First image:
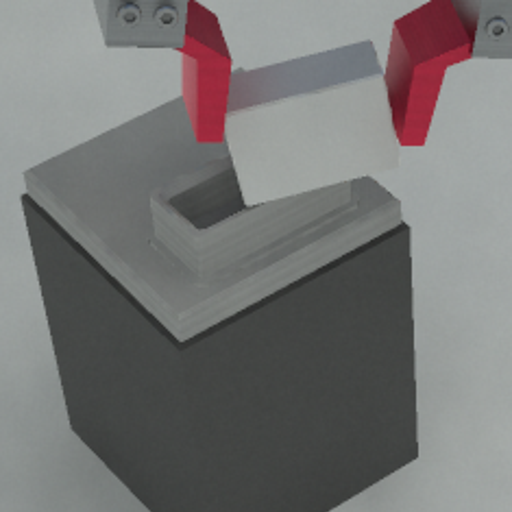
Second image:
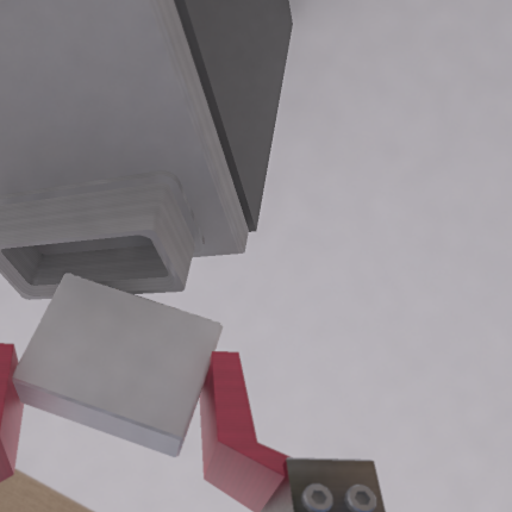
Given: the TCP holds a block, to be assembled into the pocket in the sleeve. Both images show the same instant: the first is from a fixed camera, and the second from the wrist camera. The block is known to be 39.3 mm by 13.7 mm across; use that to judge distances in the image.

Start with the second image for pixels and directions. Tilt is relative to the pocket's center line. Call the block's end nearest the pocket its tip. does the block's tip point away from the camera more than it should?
no
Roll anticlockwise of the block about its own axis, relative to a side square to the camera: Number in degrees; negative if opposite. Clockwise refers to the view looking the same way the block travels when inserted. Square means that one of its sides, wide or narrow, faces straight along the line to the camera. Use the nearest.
10.1
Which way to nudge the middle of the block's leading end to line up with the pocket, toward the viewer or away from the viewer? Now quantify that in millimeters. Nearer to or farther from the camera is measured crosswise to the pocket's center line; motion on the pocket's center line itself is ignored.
3 mm toward
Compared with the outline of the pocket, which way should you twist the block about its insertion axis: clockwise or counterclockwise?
Twist it counterclockwise.
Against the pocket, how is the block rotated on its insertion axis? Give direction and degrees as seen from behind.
Clockwise 24.8°
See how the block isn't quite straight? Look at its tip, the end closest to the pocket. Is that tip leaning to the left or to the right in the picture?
Right
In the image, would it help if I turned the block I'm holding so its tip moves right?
No
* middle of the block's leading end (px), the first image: (318, 169)
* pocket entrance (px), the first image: (249, 175)
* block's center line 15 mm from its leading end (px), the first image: (307, 124)
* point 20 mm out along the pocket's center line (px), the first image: (242, 111)
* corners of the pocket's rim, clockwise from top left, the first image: (165, 194), (298, 127), (333, 156), (199, 225)
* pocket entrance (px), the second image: (80, 269)
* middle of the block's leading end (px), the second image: (142, 311)
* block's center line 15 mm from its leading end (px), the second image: (120, 363)
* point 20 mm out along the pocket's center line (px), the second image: (55, 340)
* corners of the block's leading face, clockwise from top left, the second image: (67, 272), (221, 323), (213, 348), (72, 300)
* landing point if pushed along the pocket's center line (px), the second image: (146, 298)
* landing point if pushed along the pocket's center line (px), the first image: (319, 181)
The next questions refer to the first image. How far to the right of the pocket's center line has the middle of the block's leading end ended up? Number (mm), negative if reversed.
17
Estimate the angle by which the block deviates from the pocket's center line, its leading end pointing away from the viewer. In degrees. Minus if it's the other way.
2.3
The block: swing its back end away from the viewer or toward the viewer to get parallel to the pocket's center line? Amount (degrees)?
2.3° away
